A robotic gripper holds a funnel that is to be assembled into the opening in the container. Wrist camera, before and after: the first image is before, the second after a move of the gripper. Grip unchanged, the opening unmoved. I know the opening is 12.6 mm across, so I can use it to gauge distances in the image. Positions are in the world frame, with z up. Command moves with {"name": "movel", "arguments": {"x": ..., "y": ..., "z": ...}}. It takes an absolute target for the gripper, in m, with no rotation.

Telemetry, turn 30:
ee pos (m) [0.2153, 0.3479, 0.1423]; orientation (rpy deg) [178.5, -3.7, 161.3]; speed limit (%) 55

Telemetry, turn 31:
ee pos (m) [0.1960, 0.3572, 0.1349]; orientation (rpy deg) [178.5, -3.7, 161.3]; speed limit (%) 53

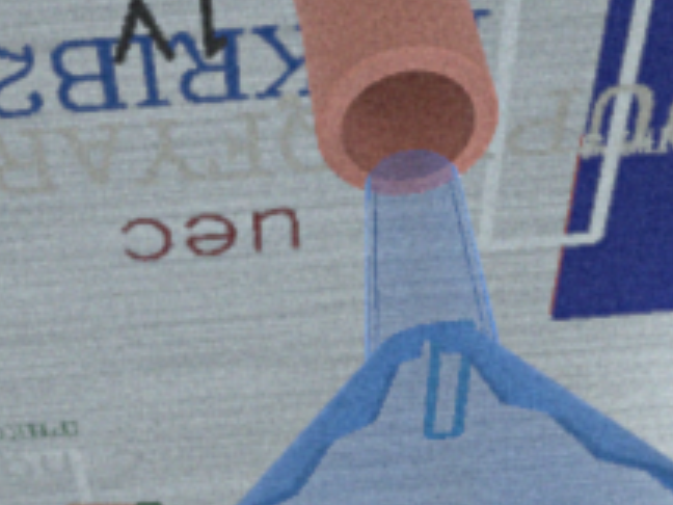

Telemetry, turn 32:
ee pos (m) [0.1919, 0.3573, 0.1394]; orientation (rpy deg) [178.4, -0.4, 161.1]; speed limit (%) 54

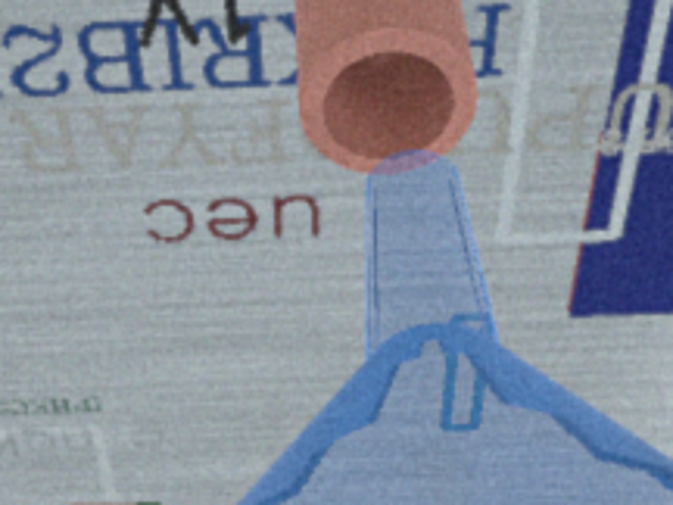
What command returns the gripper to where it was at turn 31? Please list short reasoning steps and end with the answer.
Now at [0.1919, 0.3573, 0.1394]
Move by [0.0041, -0.0001, -0.0045]
x: 0.1919 + 0.0041 = 0.1960
y: 0.3573 - 0.0001 = 0.3572
z: 0.1394 - 0.0045 = 0.1349
=> {"name": "movel", "arguments": {"x": 0.1960, "y": 0.3572, "z": 0.1349}}
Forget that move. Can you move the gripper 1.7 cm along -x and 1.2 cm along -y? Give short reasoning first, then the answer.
Now at [0.1919, 0.3573, 0.1394]
Move by [-0.0170, -0.0120, 0.0000]
x: 0.1919 - 0.0170 = 0.1749
y: 0.3573 - 0.0120 = 0.3453
z: 0.1394 + 0.0000 = 0.1394
=> {"name": "movel", "arguments": {"x": 0.1749, "y": 0.3453, "z": 0.1394}}
